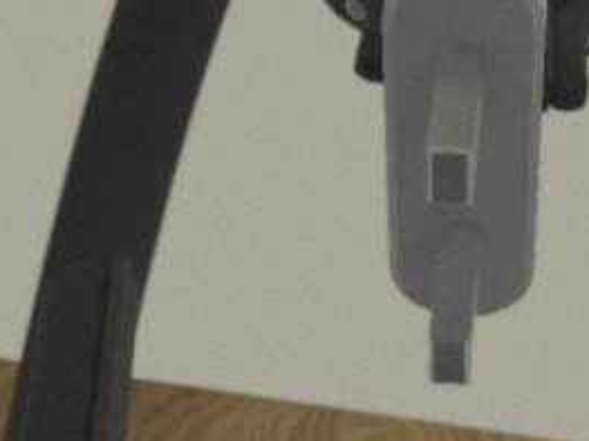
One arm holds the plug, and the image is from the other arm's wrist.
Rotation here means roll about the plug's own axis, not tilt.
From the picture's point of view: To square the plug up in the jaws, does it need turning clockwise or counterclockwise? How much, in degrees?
Clockwise, 7.4°
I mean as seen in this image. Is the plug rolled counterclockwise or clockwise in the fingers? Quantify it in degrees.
Counterclockwise, 7.4°
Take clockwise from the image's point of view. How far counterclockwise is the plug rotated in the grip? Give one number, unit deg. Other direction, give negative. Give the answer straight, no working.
+7.4
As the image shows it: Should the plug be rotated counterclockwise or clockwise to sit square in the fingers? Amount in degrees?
Clockwise, 7.4°
